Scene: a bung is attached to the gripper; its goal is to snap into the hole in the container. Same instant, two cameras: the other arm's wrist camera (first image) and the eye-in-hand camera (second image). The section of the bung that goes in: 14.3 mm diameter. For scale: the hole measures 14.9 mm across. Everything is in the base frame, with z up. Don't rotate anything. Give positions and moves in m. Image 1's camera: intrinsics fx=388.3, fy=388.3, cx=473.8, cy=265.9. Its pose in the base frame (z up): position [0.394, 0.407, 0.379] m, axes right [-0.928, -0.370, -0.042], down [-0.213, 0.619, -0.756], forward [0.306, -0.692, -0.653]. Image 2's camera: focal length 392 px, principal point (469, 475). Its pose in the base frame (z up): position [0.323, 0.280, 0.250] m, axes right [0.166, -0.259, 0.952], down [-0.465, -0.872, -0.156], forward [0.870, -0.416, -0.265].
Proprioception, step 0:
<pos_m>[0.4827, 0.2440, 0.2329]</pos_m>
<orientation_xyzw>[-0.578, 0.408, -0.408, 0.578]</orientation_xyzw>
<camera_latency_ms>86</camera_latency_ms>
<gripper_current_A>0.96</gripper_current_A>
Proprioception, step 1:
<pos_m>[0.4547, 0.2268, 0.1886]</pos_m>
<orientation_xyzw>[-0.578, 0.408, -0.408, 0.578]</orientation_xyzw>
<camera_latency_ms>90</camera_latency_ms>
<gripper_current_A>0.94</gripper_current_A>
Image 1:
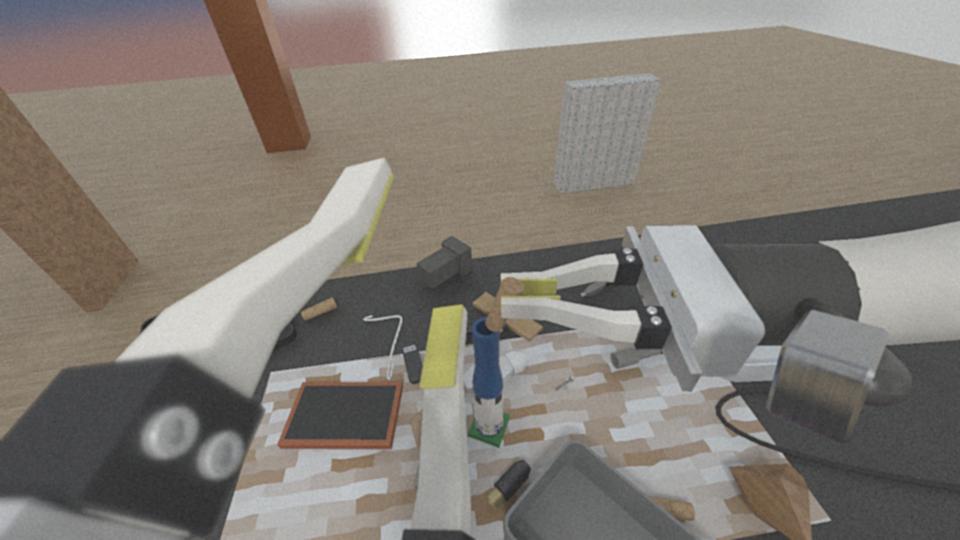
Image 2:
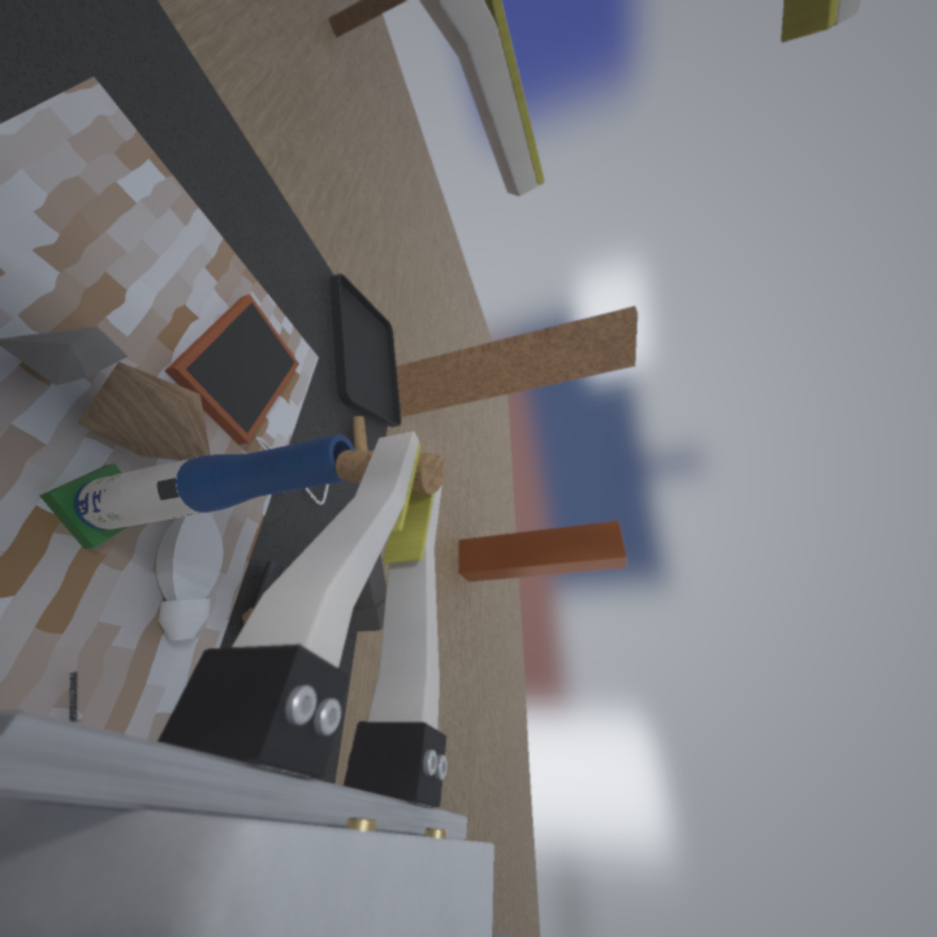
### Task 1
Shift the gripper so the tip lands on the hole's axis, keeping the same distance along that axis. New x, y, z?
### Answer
[0.4605, 0.2286, 0.1886]

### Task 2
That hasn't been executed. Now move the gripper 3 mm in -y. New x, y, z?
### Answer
[0.4547, 0.2238, 0.1886]
